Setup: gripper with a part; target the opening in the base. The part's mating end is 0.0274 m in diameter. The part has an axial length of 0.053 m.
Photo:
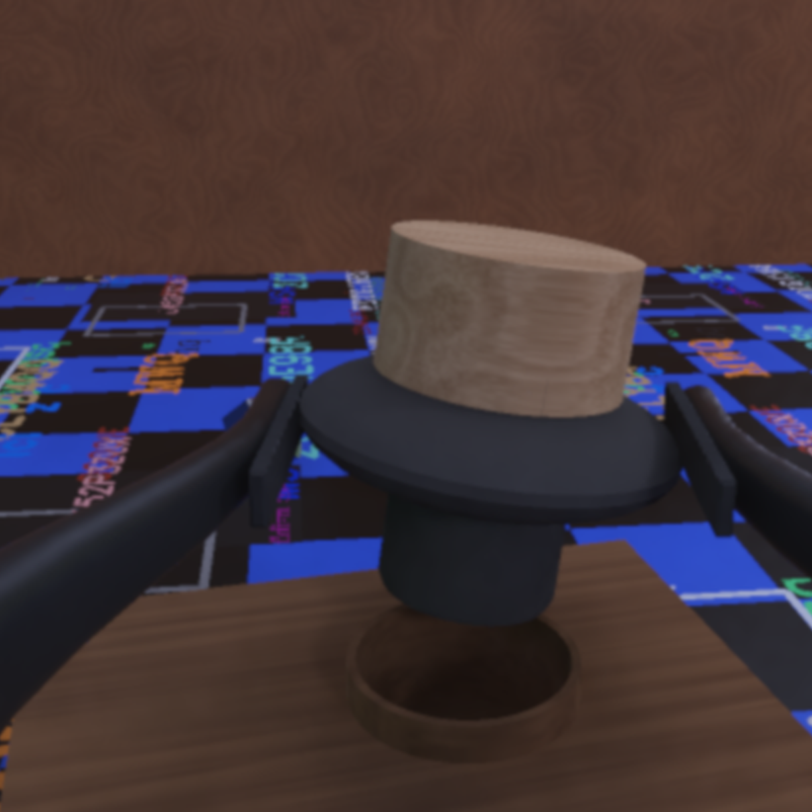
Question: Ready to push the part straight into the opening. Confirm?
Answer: No. Tilt the part's tail end 7 degrees left and 4 degrees to the near side, pivoting on its tip. Shift the part 11.8 mm to the near side. Then slide it straight in.
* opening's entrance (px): (463, 654)
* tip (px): (465, 584)
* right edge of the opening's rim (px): (571, 658)
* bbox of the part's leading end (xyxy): [381, 548, 548, 625]
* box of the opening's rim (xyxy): [355, 600, 572, 720]
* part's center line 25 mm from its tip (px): (489, 429)
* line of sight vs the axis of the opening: 58 degrees
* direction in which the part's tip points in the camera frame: [-0.14, 0.98, 0.17]
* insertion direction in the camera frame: [-0.01, 0.97, 0.22]
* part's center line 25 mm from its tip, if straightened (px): (467, 431)
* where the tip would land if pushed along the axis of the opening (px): (464, 612)
